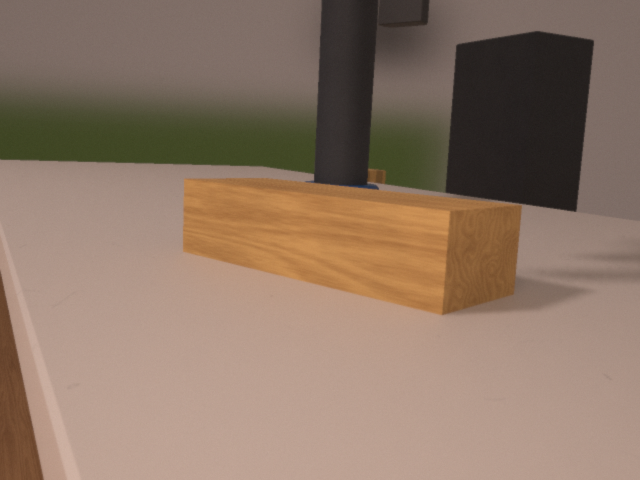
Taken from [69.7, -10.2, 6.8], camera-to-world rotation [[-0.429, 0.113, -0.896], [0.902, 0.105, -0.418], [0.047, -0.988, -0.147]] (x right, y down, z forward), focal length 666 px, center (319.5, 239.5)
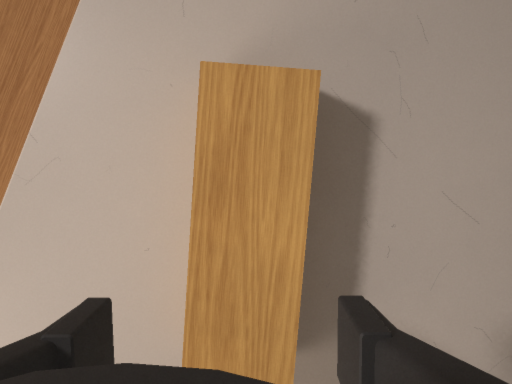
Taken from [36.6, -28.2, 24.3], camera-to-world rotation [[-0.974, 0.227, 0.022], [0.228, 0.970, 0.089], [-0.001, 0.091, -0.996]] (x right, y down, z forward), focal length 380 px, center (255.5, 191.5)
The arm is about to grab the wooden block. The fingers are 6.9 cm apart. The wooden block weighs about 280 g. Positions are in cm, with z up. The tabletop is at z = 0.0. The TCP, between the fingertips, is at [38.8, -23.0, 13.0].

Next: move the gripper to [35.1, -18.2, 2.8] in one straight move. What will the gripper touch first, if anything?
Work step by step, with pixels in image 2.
Path of the gripper's tip: [225, 337] to [321, 317]
Height above the table: 13.0 cm to 2.8 cm
After 10.3 cm, a finger hits the wooden block at [248, 297].
Answer: The wooden block
